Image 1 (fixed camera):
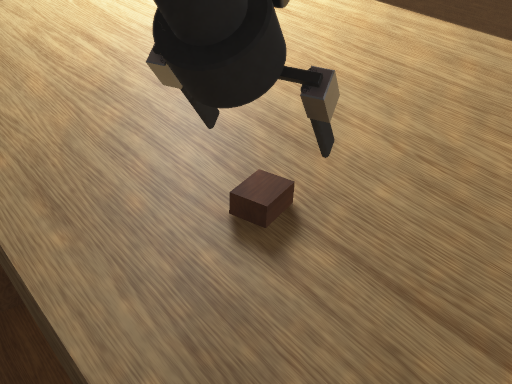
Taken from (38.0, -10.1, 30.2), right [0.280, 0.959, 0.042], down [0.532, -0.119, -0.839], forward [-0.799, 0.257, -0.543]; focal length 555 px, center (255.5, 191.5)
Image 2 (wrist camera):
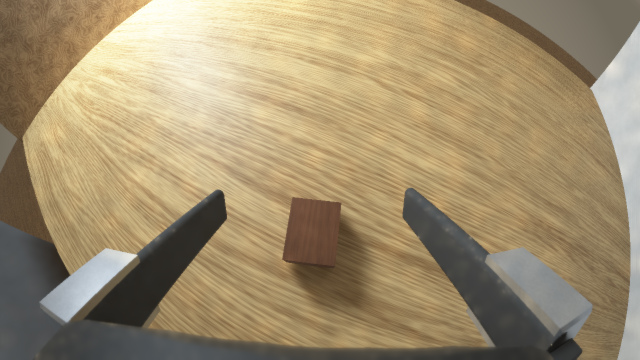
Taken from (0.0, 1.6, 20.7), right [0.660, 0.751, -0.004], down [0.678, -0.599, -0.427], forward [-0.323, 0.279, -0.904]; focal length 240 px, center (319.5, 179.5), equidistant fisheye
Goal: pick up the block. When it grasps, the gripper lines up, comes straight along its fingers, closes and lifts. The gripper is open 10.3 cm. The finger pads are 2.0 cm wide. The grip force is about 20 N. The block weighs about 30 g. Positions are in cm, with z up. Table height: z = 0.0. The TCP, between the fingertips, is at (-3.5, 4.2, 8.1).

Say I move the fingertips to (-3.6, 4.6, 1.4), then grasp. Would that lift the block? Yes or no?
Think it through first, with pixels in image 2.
Open fingertips: (257, 227) and (380, 226)
Their height above the table: 1.4 cm
Way in: clear.
The fingers overlap it by 2.2 cm from their tips.
Width at the pads: 4.1 cm
Once gripped, the pads press on it head-on.
Weight: about 30 g
Center of mass: (313, 233)
The pads can hold that.
Answer: Yes

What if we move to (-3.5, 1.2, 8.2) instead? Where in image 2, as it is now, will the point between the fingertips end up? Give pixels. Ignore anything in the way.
(271, 239)

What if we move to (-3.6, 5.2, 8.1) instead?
(325, 193)
